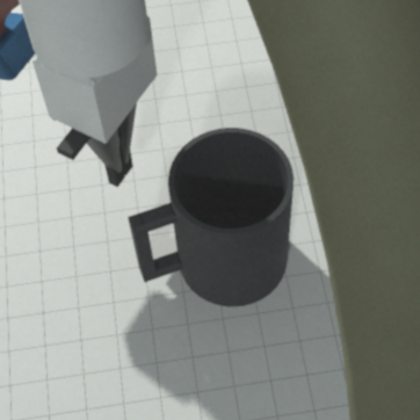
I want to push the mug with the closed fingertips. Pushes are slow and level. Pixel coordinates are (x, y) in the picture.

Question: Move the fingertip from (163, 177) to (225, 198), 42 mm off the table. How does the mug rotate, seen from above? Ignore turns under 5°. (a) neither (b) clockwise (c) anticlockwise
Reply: b
